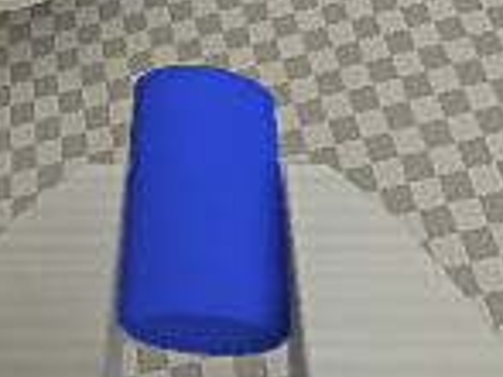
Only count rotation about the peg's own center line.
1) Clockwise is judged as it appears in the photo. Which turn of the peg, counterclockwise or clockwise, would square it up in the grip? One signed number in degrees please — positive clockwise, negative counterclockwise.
-18
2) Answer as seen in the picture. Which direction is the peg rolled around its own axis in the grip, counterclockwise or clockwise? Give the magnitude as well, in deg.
18 degrees clockwise
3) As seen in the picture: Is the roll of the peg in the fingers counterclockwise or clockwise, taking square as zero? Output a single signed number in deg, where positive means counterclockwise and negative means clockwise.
-18
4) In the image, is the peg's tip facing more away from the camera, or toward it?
Away
